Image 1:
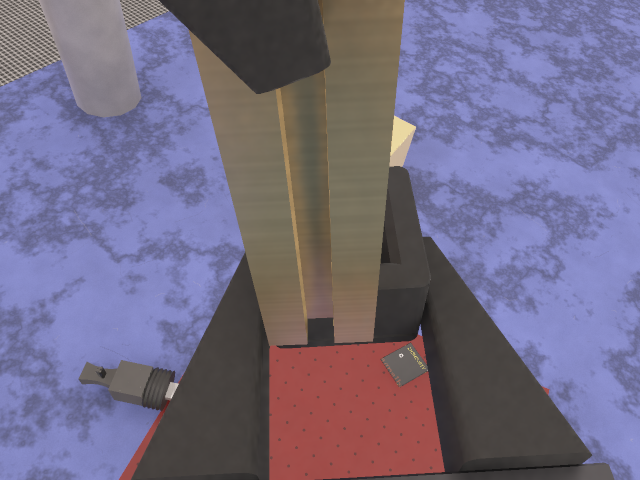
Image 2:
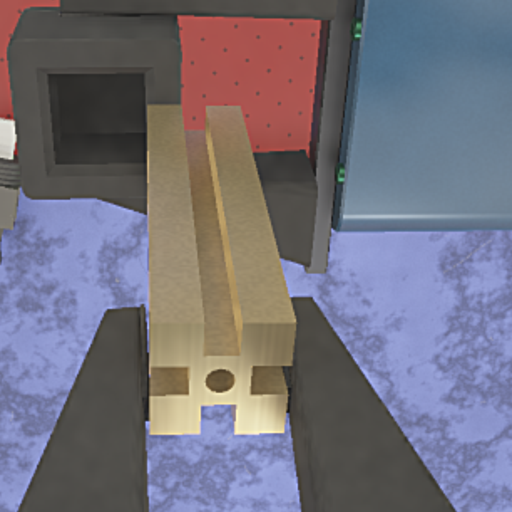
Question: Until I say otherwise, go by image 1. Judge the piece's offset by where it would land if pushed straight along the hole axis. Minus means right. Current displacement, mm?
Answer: 5.1 mm
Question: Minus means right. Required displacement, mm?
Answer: -5.1 mm
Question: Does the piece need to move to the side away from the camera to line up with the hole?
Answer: Yes
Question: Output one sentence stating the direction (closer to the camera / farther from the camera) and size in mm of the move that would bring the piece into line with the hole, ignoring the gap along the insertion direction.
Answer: Move it 20.6 mm farther from the camera.
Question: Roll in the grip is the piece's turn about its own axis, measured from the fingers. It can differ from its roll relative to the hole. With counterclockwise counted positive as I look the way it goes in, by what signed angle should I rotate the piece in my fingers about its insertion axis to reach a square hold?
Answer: 4°
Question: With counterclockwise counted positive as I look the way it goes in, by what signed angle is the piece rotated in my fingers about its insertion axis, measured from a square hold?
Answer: -4°
